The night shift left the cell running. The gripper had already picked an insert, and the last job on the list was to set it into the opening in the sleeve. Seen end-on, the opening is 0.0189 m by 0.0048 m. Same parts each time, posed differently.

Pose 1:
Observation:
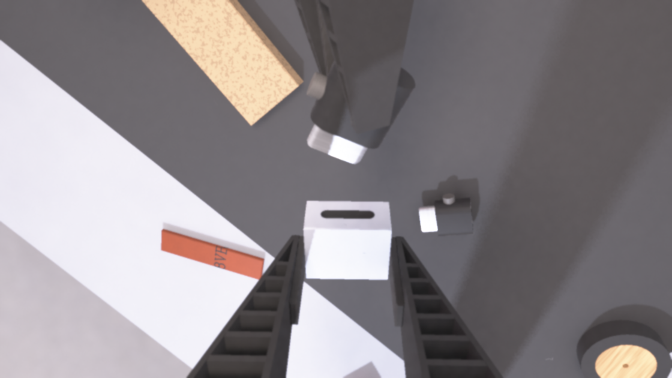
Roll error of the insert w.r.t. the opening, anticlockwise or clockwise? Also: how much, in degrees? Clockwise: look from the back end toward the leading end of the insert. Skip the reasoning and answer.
0°
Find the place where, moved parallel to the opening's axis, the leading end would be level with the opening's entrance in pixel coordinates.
(333,213)
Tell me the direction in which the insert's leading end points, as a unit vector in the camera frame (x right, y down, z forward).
[-0.40, 0.71, 0.58]

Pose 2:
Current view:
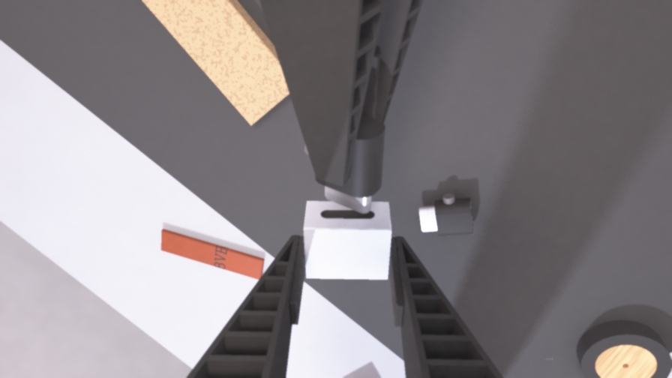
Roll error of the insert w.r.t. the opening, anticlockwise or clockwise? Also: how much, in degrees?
32° clockwise
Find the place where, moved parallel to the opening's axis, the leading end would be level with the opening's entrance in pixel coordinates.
(347,207)
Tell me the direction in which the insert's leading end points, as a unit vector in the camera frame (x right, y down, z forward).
[0.01, 0.81, 0.59]

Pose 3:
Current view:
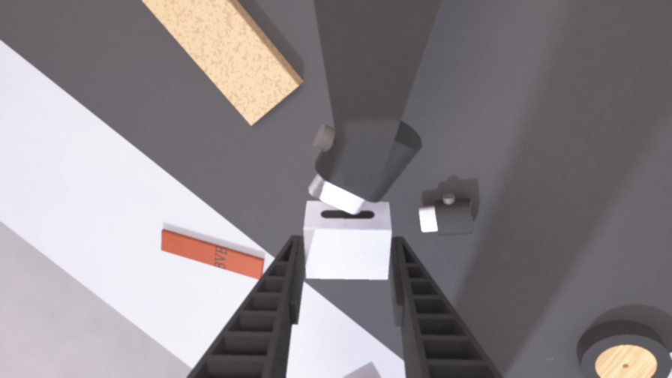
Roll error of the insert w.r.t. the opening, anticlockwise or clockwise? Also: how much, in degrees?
0°
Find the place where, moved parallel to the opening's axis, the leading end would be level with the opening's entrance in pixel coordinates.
(333,232)
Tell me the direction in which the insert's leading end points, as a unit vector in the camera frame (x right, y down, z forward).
[-0.48, 0.70, 0.53]

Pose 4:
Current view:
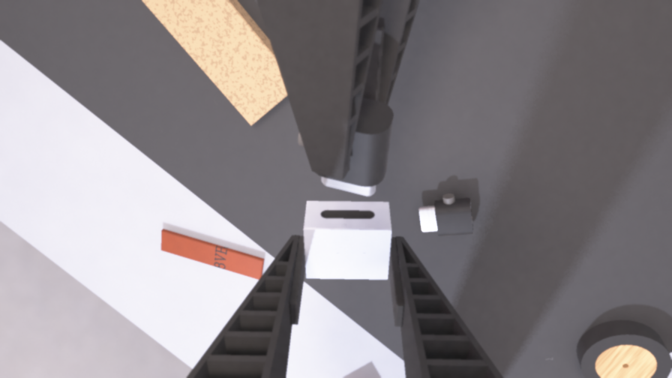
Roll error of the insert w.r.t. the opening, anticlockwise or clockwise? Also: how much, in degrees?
16° clockwise
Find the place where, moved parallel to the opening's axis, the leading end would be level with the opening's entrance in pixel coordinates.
(347,217)
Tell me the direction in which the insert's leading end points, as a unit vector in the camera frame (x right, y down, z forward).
[-0.01, 0.65, 0.76]

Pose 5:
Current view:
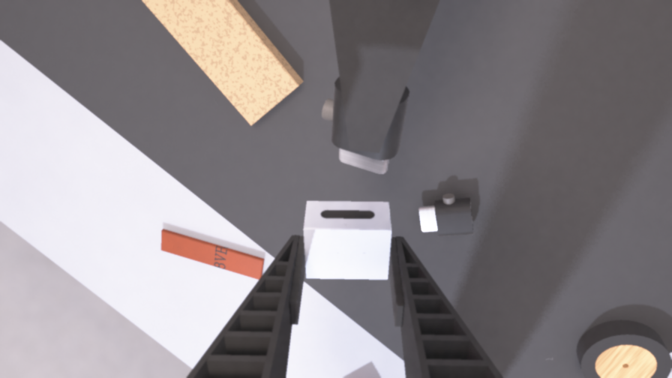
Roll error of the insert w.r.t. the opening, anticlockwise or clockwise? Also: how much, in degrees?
22° clockwise
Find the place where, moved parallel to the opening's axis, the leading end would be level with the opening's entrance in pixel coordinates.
(361,190)
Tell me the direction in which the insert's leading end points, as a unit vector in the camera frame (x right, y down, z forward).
[-0.05, 0.73, 0.68]

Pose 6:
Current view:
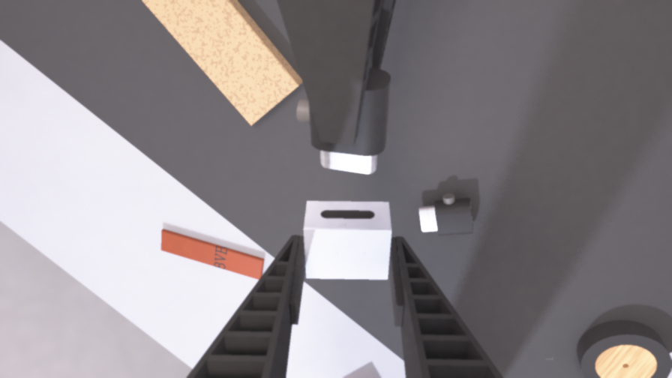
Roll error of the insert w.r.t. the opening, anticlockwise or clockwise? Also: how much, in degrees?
12° clockwise
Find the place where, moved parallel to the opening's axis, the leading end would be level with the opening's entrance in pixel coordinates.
(347,214)
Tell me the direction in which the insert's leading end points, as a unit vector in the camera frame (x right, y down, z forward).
[0.01, 0.78, 0.63]

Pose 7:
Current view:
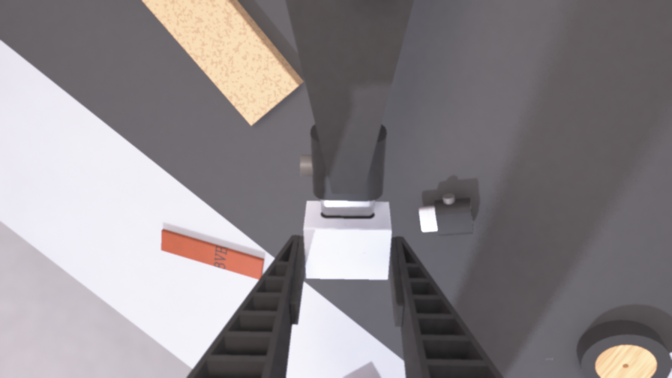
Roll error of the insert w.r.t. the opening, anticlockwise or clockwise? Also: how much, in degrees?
0°
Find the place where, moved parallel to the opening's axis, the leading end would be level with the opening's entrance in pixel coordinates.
(347,214)
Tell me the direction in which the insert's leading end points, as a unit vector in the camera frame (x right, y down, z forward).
[0.01, 0.81, 0.59]
